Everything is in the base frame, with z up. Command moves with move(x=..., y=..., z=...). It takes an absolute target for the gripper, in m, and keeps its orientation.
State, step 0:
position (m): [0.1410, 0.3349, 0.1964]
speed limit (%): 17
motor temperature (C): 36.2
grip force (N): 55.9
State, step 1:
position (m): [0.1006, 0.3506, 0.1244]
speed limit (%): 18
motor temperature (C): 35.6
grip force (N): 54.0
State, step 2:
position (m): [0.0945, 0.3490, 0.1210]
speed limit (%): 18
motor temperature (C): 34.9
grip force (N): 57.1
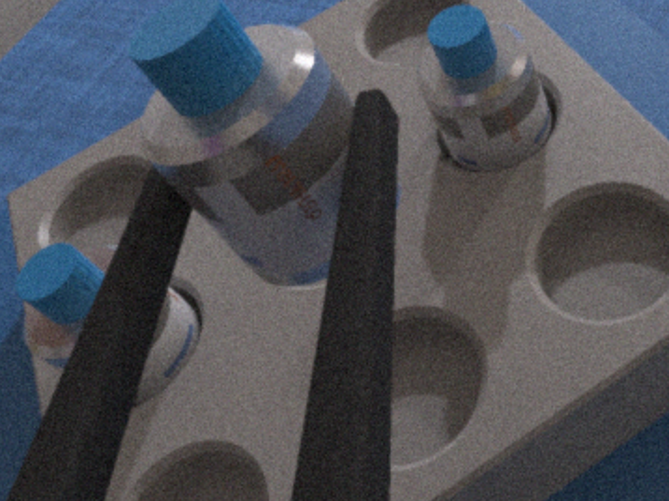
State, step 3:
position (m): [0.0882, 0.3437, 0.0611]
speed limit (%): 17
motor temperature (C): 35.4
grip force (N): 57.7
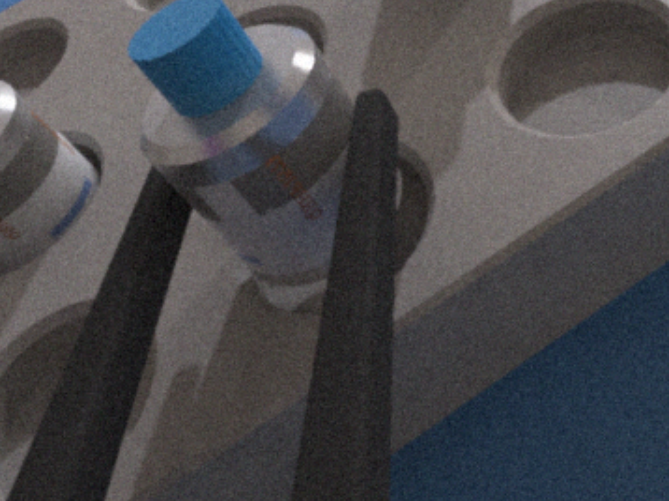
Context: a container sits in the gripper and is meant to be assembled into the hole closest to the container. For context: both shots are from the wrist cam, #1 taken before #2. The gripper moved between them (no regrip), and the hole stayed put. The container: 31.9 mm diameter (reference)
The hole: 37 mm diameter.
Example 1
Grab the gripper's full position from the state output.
[0.0882, 0.3437, 0.0611]
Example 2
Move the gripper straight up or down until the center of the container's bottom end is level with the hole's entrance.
move(x=0.0882, y=0.3437, z=0.0592)
